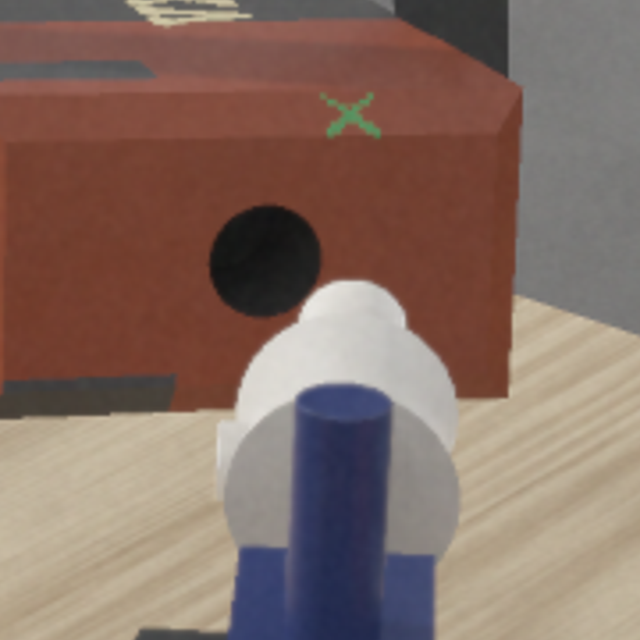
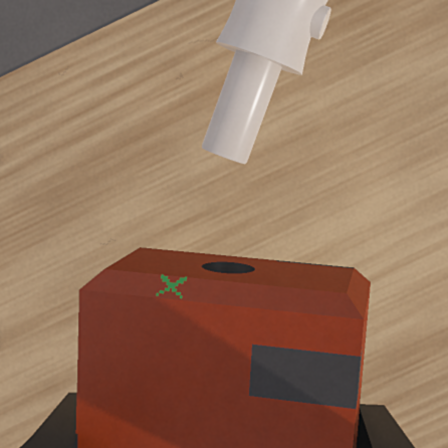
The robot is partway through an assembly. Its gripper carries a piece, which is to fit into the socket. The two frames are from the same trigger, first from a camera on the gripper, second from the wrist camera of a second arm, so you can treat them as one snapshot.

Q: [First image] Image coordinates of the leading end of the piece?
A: (352, 330)
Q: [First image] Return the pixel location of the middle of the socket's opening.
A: (265, 261)
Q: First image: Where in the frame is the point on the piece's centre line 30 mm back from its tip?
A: (339, 549)
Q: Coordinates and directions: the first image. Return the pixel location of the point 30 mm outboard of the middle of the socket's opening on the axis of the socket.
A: (400, 395)
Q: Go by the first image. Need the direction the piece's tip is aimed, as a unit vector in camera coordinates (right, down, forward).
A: [0.02, -0.29, 0.96]
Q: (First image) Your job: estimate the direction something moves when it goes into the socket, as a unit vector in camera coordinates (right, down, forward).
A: [-0.26, -0.20, 0.94]
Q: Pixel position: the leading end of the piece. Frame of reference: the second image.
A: (223, 156)
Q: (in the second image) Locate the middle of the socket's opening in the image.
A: (228, 267)
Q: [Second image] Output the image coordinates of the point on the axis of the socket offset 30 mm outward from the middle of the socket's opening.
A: (241, 35)
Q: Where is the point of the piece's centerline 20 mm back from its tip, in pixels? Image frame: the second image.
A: (277, 7)
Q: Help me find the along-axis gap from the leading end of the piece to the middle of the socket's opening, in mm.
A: 15 mm
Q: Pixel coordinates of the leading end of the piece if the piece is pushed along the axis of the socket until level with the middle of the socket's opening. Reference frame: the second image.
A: (217, 265)
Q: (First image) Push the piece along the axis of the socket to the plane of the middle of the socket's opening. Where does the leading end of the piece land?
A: (290, 269)
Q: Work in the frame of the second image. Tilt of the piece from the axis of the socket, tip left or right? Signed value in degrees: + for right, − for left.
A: -17
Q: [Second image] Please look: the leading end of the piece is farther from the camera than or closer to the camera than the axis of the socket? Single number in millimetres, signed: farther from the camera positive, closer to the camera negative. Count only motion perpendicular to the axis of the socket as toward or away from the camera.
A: 1
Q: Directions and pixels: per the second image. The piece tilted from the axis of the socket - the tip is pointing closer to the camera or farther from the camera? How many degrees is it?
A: Closer, 3°
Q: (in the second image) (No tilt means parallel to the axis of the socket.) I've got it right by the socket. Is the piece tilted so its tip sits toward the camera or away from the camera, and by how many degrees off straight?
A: Tip toward the camera, 3°
